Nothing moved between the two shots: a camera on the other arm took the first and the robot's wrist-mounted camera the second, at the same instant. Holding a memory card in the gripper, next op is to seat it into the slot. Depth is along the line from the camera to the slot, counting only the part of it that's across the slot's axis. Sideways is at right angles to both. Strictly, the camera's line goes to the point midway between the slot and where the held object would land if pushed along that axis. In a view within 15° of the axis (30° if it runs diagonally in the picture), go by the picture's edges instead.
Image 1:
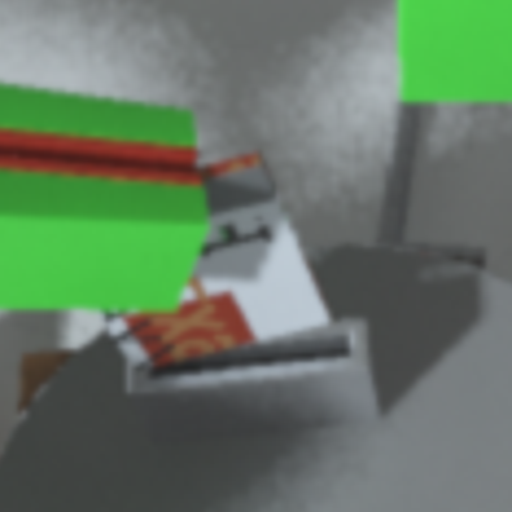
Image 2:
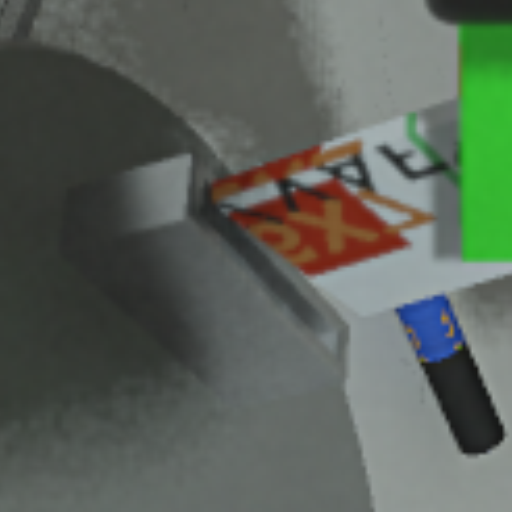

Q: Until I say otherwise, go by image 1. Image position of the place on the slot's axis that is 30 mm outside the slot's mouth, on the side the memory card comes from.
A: [198, 209]
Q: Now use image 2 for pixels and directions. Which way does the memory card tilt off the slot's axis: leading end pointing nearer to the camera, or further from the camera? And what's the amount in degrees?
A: 4 degrees further
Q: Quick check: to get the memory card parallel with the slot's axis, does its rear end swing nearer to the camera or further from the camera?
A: further
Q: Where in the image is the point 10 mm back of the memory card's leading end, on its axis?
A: [378, 226]
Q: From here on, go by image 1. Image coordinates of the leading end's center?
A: [233, 339]
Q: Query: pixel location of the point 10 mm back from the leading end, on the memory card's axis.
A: [209, 297]
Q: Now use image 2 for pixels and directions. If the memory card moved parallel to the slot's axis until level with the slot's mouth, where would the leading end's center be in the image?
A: [270, 259]
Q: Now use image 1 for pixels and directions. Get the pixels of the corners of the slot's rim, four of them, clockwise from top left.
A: [145, 354], [349, 332], [351, 354], [145, 376]
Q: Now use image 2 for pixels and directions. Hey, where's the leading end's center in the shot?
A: [290, 254]
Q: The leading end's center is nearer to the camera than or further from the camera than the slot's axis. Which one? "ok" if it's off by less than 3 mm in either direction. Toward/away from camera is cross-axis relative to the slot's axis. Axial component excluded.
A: ok
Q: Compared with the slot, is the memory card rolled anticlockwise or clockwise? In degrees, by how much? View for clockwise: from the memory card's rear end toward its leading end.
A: 6 degrees anticlockwise
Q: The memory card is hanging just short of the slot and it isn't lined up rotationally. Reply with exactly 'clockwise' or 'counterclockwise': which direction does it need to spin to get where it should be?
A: clockwise
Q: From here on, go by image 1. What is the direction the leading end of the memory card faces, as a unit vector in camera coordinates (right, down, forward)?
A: [0.10, 0.46, 0.88]
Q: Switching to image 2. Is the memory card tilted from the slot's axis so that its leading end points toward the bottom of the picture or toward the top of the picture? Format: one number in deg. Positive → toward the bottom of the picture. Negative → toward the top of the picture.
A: 3
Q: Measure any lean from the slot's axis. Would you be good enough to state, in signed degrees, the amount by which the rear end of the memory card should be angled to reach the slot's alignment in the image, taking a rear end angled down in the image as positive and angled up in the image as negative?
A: +3°
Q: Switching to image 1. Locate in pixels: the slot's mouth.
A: [248, 354]
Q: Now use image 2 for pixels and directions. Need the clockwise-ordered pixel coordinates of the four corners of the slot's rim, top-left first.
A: [206, 184], [341, 330], [339, 356], [203, 212]
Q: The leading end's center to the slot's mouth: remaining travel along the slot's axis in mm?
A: 2.2 mm
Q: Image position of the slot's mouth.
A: [277, 276]
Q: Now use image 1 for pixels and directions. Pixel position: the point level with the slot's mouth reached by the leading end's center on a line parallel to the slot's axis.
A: [236, 349]
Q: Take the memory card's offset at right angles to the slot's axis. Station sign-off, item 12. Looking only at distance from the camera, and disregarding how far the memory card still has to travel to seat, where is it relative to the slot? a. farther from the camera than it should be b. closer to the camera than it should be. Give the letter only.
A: a
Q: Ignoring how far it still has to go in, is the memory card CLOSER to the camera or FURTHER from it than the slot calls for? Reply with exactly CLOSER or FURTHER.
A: FURTHER
